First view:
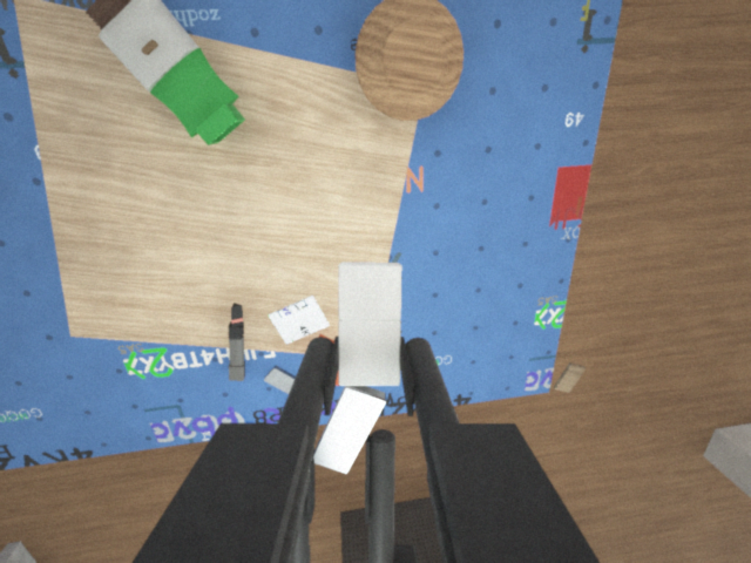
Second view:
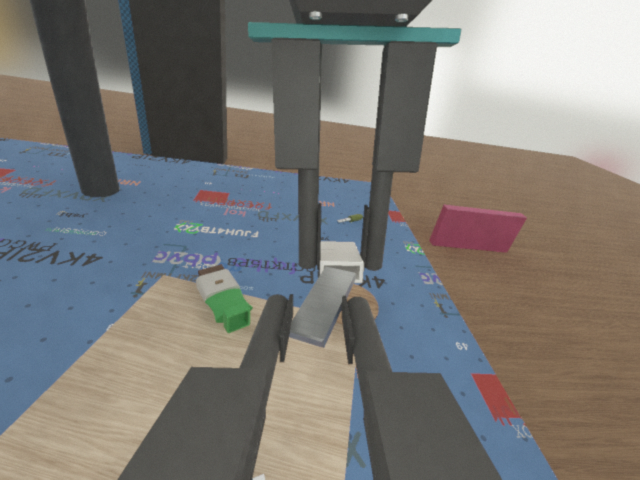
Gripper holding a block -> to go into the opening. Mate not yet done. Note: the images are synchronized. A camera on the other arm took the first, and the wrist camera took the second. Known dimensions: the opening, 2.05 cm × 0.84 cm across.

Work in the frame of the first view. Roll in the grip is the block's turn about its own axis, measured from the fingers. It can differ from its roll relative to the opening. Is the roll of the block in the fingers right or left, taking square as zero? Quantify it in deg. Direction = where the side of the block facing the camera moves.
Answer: 4° left
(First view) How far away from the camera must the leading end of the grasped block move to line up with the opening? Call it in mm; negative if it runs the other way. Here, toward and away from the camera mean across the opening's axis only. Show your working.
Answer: The first view: tip at (367, 389), opening at (369, 379)
The second view: tip at (340, 272), opening at (341, 272)
Let g be the gap along the axis, d the offset away from the first view's camera, and s the offset to the right in the first view
s ≈ -0.8 mm
In the first view it looks 3.8 mm out along the axis: 0.94 g - 0.35 d = 3.8
In the second view it looks 0.0 mm out along the axis: 0.34 g + 0.92 d + 0.21 s = 0.0
Solving: g = 3.6 mm, d = -1.2 mm
So: 1.2
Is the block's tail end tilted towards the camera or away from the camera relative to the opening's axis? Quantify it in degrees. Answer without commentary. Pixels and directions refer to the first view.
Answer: 21° away
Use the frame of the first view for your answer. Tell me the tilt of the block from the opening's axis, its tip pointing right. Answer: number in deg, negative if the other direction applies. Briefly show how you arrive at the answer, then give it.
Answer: Tip at (367, 389)
30 mm back along its center line: (342, 437)
If it were straight, that would be at (366, 458)
The difference has a component of 24.8 px left
At about 2.3 px/mm, that's 24.8 / 2.3 = 10.8 mm
Its tail end leans asin(10.8 / 30) = 21° that way, so its tip points right
So: 21
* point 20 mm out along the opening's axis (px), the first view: (368, 426)
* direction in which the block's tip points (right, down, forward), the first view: [0.37, -0.84, -0.40]
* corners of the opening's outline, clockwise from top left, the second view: (323, 264), (360, 265), (359, 279), (323, 278)
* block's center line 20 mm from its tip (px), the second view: (328, 296)
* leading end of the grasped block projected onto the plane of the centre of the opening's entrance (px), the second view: (340, 270)
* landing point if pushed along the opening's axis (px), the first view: (367, 380)
